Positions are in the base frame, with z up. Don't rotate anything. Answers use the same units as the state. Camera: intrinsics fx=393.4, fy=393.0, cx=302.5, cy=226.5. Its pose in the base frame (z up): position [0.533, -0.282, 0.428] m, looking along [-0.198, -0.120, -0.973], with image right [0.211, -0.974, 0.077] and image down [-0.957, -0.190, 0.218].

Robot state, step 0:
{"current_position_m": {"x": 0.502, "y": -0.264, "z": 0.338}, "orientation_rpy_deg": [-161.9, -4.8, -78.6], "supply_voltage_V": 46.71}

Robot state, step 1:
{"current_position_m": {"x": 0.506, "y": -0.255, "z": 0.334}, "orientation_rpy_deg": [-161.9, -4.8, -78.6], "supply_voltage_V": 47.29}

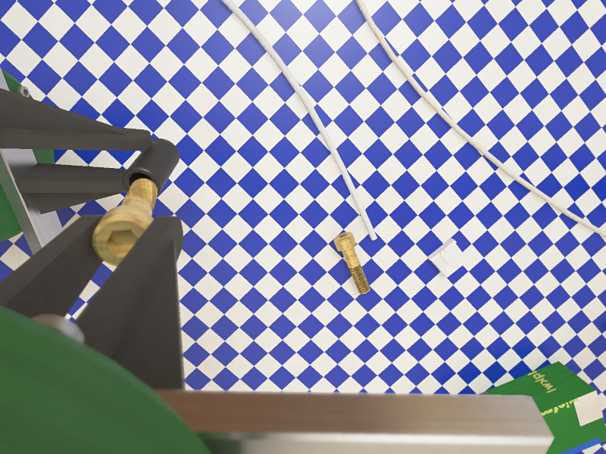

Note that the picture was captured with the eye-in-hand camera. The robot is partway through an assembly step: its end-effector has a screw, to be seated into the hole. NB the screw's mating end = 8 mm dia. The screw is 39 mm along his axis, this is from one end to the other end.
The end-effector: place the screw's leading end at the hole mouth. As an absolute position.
{"x": 0.505, "y": -0.250, "z": 0.321}
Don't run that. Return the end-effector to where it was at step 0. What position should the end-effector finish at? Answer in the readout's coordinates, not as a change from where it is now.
{"x": 0.502, "y": -0.264, "z": 0.338}
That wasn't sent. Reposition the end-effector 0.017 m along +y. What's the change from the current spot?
{"x": 0.000, "y": 0.017, "z": 0.000}
